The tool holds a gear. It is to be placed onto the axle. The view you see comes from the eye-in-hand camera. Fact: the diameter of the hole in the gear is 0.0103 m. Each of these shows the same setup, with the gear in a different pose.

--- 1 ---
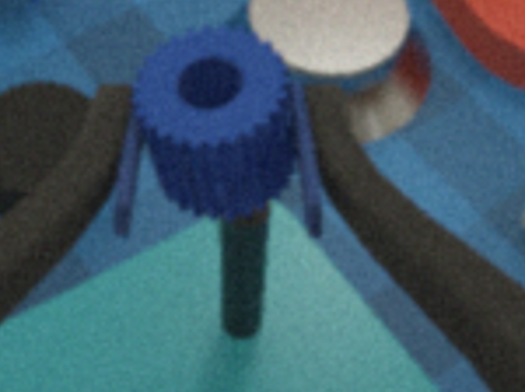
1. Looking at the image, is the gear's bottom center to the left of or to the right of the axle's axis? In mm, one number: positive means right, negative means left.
-3
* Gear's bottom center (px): (226, 160)
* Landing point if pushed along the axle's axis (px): (226, 202)

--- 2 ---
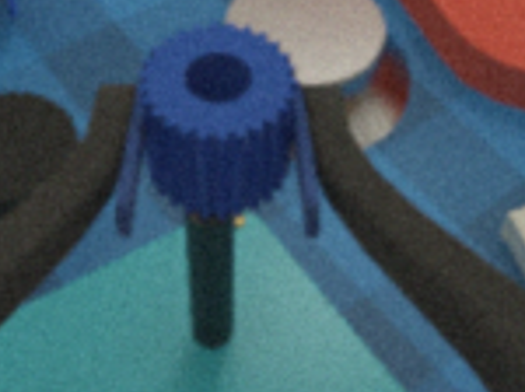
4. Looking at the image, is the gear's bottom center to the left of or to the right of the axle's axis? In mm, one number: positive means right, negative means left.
2
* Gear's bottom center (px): (218, 160)
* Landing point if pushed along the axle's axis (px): (219, 200)

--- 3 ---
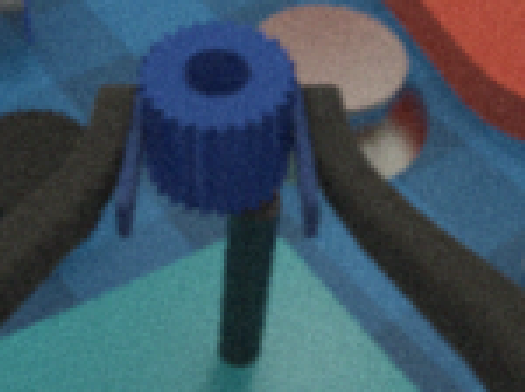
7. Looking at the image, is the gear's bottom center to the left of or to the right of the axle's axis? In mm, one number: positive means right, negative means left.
-7
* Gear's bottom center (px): (218, 159)
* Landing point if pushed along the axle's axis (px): (216, 192)

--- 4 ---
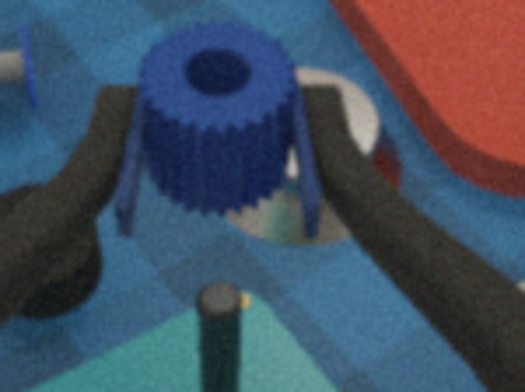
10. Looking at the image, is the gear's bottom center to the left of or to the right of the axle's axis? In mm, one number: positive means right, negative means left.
0
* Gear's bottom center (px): (218, 159)
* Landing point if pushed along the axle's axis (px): (219, 297)

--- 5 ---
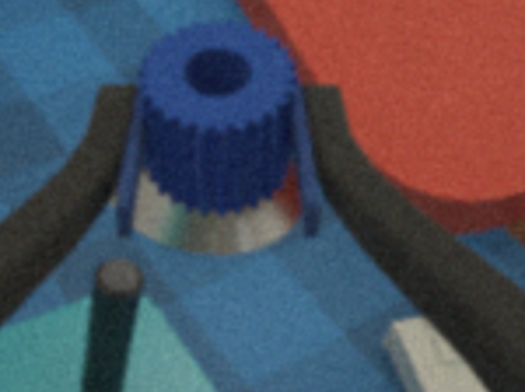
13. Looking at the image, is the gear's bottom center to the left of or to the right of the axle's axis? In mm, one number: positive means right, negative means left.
13
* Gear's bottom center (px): (218, 159)
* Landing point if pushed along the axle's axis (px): (192, 263)
